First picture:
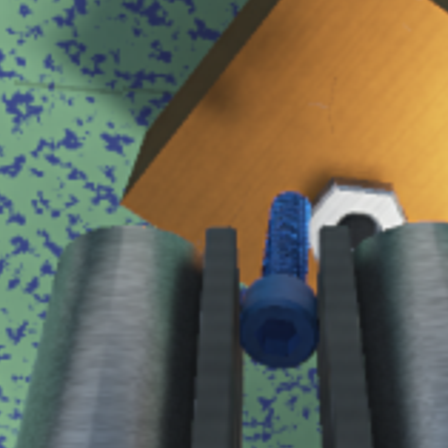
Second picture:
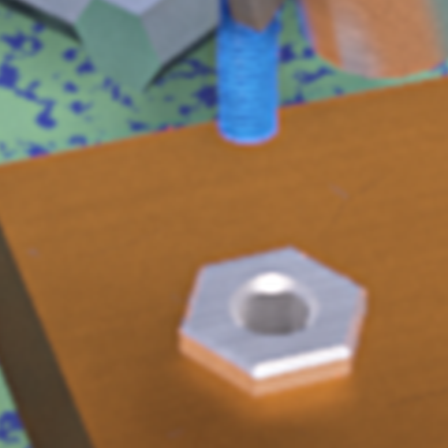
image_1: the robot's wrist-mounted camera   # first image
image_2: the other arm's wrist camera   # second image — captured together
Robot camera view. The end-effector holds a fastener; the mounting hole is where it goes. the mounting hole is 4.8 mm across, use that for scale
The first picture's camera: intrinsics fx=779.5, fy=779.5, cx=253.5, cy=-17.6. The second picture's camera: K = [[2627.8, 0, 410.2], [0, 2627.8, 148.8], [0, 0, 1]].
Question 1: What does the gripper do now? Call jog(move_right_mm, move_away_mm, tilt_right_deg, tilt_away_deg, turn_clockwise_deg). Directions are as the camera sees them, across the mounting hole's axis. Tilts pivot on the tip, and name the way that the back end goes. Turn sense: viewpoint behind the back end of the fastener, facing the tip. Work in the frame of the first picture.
jog(6.6, 8.1, 3, 4, 0)
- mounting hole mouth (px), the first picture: [356, 234]
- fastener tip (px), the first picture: [290, 208]
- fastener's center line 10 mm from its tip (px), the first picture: [285, 266]
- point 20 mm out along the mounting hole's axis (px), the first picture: [377, 374]
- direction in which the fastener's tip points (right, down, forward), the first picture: [0.10, -0.22, 0.97]
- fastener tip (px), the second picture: [247, 127]
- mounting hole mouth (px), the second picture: [274, 306]
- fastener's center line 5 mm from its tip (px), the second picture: [247, 63]
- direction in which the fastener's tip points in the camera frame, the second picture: [-0.03, 0.84, 0.55]
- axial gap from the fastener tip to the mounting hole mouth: 6.8 mm
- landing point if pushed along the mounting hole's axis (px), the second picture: [246, 205]
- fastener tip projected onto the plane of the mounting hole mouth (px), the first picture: [290, 172]
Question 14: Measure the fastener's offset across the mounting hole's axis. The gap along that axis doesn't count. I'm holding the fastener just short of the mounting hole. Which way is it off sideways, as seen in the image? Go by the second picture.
Left.
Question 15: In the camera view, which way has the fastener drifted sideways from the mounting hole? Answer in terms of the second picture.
To the left
